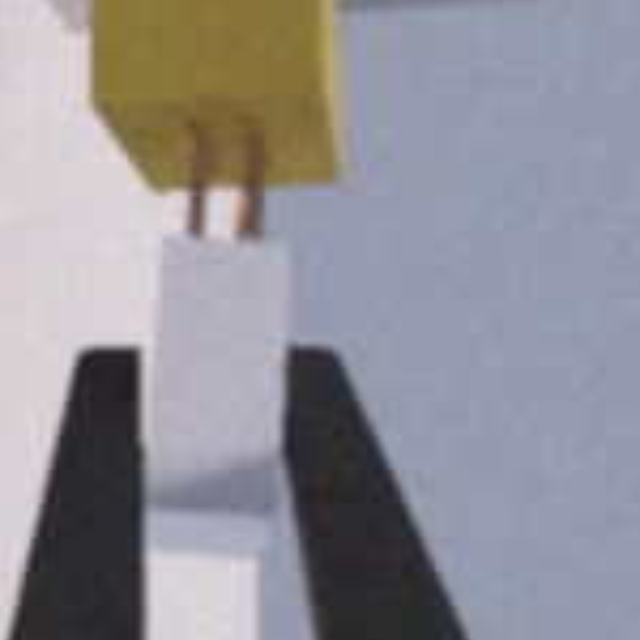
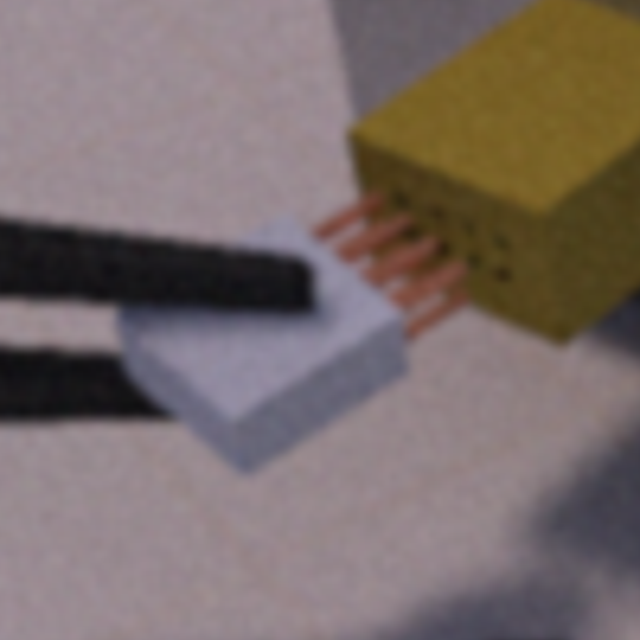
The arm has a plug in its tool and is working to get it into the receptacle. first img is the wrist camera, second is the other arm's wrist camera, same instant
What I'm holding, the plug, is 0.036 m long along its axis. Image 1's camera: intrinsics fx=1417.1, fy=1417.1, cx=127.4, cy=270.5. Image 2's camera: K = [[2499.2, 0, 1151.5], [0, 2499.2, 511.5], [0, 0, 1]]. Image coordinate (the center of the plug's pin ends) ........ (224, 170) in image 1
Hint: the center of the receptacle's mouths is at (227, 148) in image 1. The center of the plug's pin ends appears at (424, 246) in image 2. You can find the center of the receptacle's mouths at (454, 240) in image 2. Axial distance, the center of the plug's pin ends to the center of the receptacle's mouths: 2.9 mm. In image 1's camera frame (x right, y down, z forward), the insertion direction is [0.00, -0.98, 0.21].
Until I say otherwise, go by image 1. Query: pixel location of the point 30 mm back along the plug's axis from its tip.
(206, 473)
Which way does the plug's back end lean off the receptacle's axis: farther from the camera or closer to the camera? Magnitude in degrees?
Closer, 9°
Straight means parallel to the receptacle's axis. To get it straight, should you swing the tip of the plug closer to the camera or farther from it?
closer
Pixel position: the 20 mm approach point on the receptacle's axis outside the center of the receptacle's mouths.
(230, 347)
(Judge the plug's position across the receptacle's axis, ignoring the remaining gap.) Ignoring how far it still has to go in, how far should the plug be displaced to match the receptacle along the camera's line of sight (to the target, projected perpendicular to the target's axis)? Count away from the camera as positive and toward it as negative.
+2.3 mm
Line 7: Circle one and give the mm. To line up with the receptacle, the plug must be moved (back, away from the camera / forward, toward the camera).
Back, away from the camera, 2.3 mm
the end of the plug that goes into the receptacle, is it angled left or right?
right
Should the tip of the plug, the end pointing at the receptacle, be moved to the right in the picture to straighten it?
No
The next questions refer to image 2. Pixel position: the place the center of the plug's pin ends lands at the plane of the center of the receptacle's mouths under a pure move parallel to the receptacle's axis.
(440, 234)
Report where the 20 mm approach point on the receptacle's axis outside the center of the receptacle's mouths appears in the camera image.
(339, 326)
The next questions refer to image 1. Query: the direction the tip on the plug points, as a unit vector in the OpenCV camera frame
[0.08, -0.93, 0.35]
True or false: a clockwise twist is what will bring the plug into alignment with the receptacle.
False
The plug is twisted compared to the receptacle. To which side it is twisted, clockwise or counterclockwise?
Clockwise
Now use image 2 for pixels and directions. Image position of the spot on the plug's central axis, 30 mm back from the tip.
(219, 371)
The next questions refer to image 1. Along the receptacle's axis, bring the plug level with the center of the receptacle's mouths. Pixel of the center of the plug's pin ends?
(224, 141)
